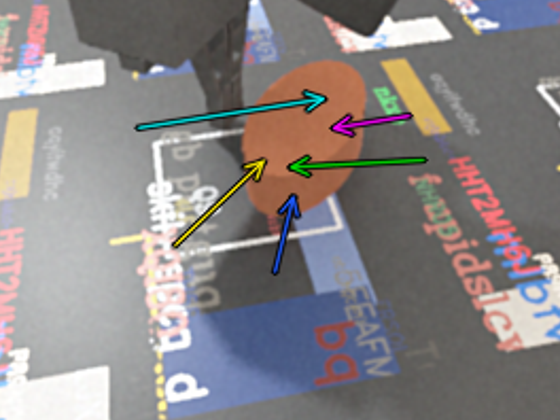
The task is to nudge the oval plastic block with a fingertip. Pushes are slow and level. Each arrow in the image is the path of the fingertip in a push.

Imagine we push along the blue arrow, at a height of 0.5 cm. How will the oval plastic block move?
It slides along with almost no turn.
